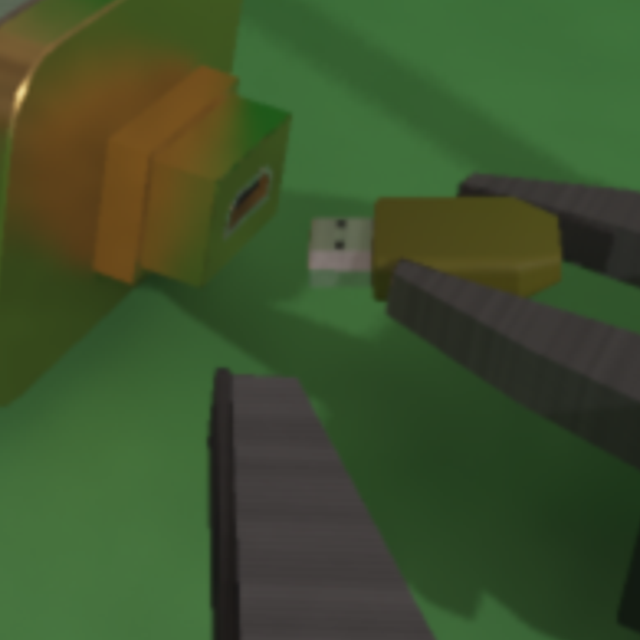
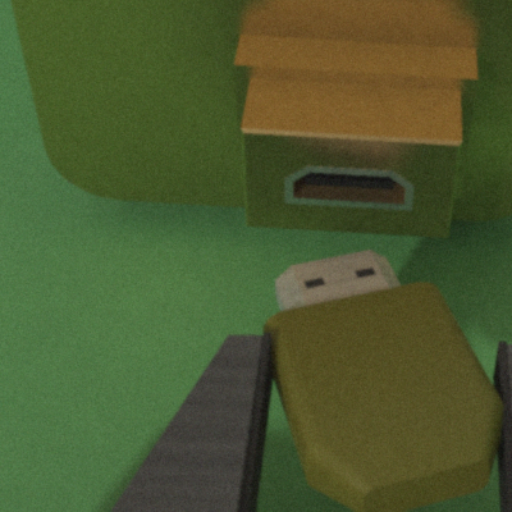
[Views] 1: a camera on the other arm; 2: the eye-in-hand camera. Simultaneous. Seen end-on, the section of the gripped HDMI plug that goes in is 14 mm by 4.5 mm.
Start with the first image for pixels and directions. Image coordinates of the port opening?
x=249, y=199
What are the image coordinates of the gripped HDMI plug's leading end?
x=310, y=248
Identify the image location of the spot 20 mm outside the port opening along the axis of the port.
x=377, y=242
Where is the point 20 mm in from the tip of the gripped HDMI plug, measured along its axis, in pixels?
x=452, y=248
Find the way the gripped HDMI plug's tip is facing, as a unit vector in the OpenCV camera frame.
[-0.98, 0.02, 0.18]
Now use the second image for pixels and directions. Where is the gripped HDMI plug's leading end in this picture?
x=331, y=271
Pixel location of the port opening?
x=349, y=187
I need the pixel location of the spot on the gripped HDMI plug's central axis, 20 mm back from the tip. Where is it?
x=380, y=384
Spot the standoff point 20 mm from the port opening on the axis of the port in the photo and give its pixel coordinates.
x=339, y=312
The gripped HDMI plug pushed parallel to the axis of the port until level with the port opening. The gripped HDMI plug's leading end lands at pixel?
x=336, y=206
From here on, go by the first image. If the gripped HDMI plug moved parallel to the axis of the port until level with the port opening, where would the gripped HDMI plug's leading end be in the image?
x=241, y=224
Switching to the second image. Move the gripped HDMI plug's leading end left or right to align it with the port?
right
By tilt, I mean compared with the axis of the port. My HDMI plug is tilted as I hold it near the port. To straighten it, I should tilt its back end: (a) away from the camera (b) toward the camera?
a
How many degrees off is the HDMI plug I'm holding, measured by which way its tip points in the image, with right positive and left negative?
-18°
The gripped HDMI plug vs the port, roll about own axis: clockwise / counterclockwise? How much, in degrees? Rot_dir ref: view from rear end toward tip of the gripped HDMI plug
counterclockwise, 2 degrees
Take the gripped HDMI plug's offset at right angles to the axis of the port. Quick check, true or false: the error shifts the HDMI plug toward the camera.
False
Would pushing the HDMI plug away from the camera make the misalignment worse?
Yes
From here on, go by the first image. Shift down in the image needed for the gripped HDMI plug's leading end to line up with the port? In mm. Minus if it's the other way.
-3.8
